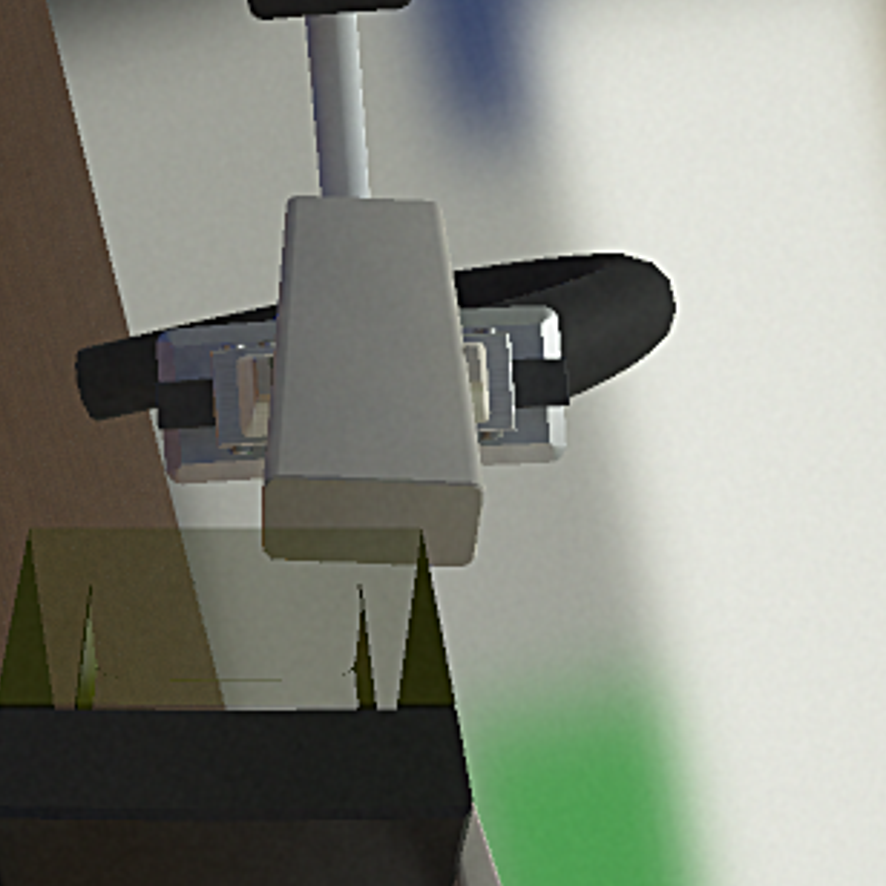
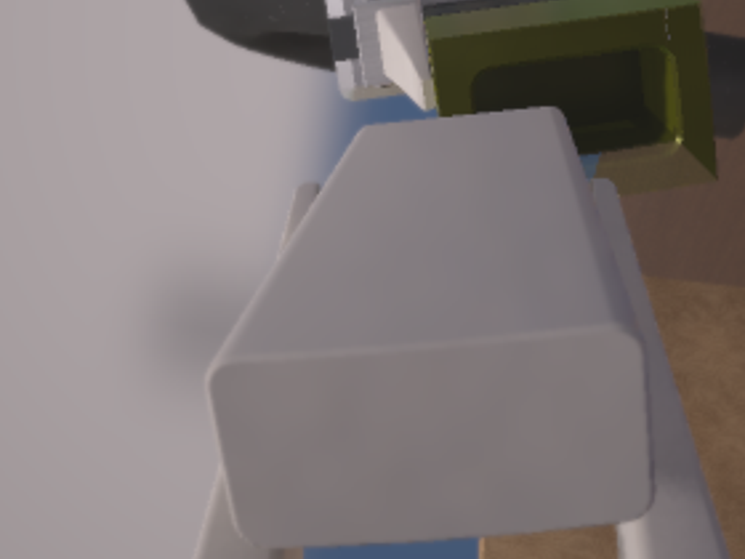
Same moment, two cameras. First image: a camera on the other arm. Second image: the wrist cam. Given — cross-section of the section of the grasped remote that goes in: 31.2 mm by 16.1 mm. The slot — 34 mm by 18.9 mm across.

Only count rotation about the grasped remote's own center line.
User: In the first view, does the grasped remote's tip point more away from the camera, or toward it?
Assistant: toward
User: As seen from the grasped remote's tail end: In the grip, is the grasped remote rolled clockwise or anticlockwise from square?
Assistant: anticlockwise
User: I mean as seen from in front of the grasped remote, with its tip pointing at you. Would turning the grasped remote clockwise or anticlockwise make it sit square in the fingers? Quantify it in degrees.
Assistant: anticlockwise, 6°
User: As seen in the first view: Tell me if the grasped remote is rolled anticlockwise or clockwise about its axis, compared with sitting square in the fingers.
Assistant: clockwise
